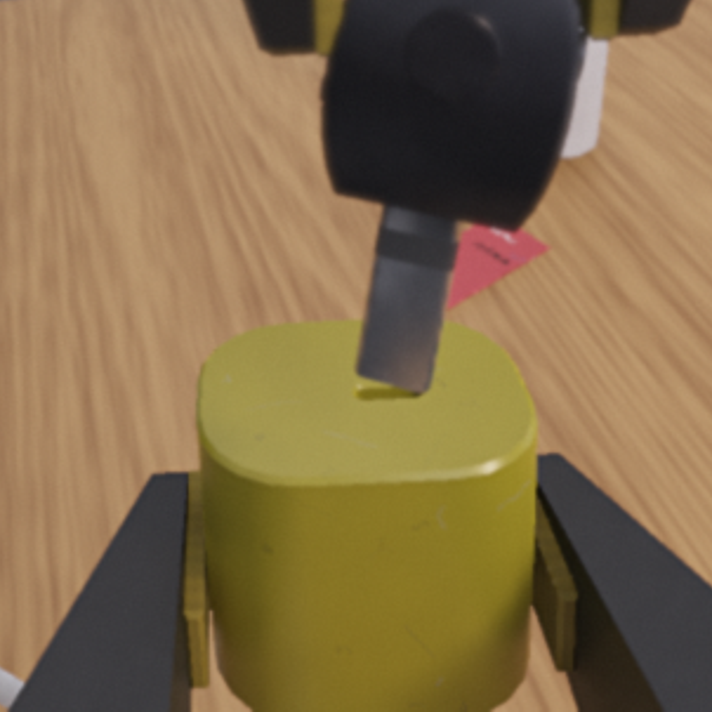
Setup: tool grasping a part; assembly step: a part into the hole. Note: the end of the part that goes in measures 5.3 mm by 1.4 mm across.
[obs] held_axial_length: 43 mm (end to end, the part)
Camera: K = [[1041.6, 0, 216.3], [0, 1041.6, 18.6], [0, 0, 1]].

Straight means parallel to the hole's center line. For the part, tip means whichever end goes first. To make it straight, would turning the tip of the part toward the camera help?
No
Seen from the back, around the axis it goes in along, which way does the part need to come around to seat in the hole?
Counterclockwise
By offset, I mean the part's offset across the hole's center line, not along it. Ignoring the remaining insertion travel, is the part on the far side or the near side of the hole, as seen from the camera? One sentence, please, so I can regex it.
It is on the near side.
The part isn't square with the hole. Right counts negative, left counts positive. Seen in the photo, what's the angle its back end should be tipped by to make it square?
10°
